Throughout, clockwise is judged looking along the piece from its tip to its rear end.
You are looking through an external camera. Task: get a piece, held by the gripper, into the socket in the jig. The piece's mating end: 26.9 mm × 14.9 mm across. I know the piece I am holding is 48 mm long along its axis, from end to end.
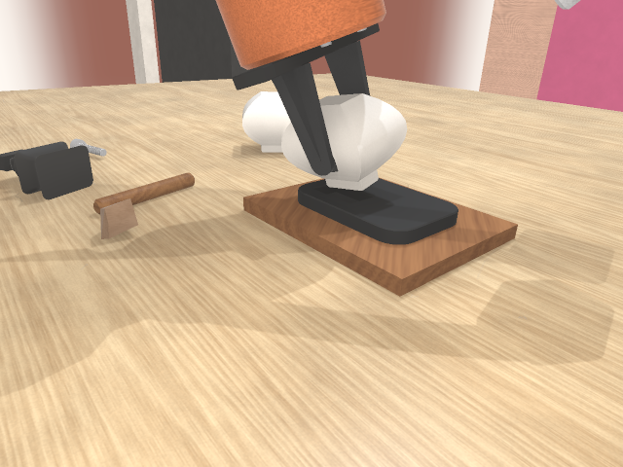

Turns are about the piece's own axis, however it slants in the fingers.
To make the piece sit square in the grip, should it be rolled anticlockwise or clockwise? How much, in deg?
10° clockwise

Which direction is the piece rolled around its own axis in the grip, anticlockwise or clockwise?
anticlockwise
